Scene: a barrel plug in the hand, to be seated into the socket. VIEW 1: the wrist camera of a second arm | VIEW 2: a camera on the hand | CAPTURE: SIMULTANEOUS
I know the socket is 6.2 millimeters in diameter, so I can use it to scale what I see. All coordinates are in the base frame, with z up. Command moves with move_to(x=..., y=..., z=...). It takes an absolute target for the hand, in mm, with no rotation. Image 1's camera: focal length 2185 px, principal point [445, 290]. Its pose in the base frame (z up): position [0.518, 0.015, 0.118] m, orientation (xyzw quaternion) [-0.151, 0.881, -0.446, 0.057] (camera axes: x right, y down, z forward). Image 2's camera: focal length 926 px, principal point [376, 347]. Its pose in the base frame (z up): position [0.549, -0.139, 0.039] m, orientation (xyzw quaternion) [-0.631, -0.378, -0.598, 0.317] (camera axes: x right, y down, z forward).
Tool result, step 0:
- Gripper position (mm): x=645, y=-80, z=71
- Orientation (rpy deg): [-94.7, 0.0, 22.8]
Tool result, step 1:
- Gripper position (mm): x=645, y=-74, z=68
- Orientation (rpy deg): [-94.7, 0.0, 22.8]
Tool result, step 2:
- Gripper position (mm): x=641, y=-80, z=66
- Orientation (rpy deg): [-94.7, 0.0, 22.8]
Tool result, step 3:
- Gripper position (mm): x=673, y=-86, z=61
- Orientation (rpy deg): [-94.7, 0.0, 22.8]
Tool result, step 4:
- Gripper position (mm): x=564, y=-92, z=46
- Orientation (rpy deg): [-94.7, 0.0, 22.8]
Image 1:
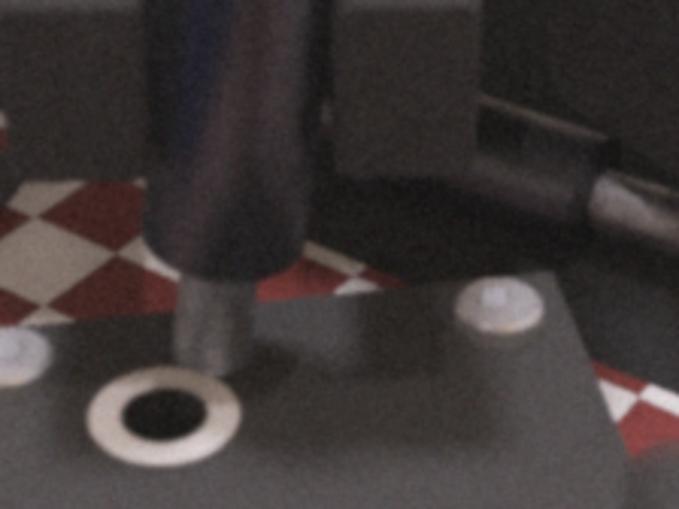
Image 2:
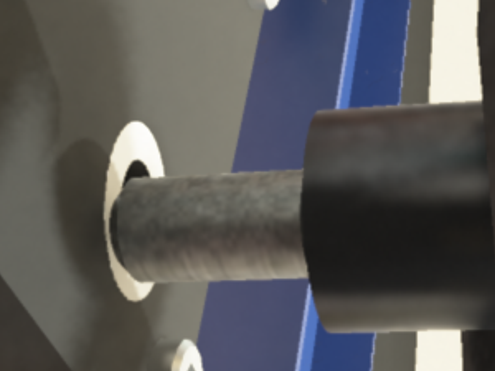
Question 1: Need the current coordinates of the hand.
x=564, y=-92, z=46
